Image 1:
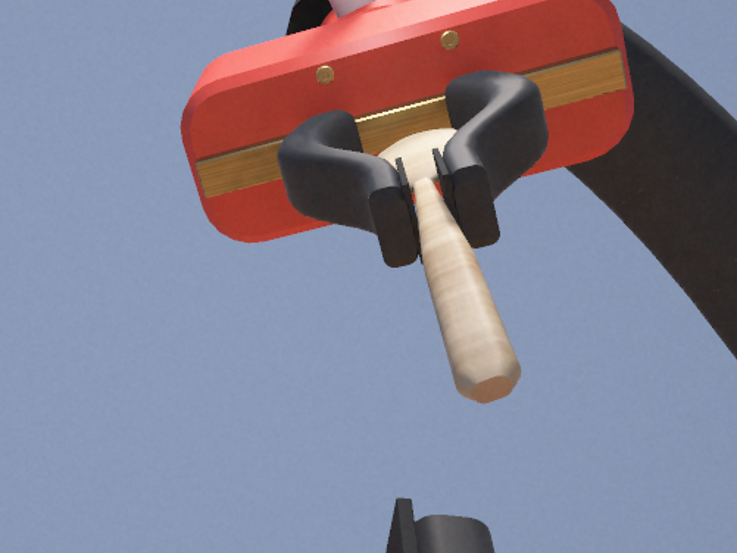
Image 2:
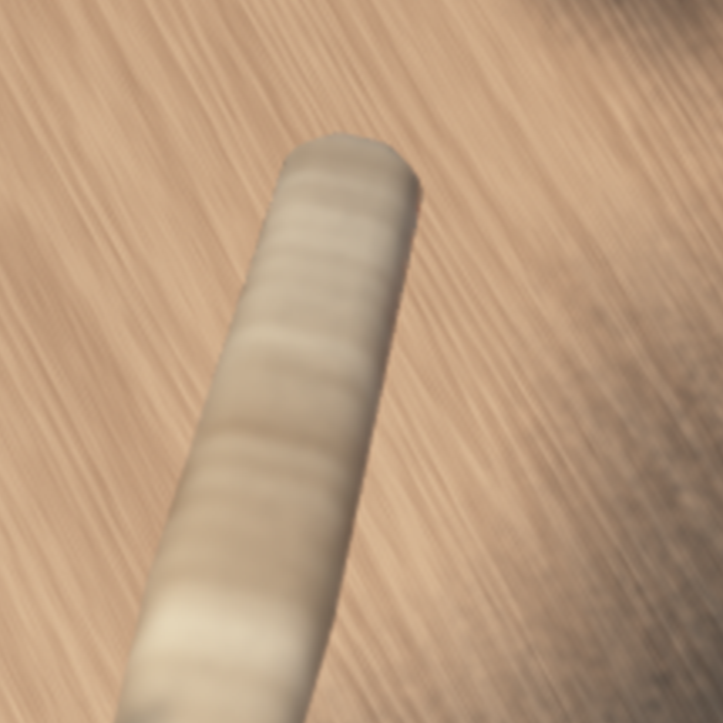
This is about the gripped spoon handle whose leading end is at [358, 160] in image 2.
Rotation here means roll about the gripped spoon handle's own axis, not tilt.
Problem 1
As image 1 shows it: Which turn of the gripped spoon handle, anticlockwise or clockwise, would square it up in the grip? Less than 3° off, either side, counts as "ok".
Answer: Clockwise
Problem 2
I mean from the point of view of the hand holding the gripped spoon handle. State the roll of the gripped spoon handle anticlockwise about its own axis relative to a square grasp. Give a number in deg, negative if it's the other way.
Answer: -9
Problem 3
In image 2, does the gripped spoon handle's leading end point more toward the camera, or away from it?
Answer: Away
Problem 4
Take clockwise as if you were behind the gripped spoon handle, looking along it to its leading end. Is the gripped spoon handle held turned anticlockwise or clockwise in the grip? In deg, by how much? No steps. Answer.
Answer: Clockwise, 9°
